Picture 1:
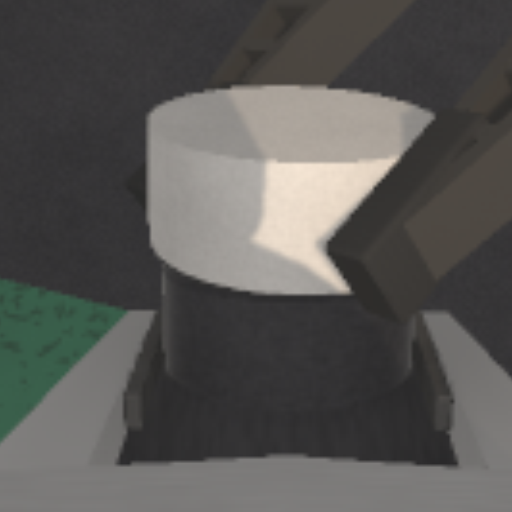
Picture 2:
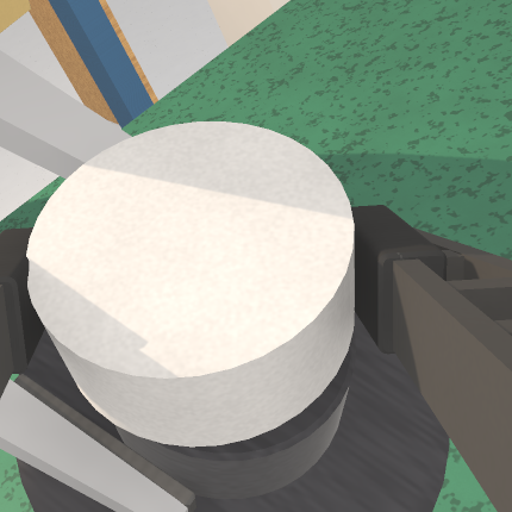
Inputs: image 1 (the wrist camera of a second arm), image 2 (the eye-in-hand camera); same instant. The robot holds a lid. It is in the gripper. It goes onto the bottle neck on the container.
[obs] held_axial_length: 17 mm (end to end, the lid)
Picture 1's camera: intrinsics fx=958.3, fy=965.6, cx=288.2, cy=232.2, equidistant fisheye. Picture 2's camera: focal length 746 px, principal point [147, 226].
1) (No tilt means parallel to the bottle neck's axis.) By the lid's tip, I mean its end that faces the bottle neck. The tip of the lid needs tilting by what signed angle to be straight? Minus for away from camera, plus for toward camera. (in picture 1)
+8°

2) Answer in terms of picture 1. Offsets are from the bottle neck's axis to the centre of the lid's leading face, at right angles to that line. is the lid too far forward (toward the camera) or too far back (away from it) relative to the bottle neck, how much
too far forward, 2.9 mm

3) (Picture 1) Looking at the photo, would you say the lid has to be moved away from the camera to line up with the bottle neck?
Yes

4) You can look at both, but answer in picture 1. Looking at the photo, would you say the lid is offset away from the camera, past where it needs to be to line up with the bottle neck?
No
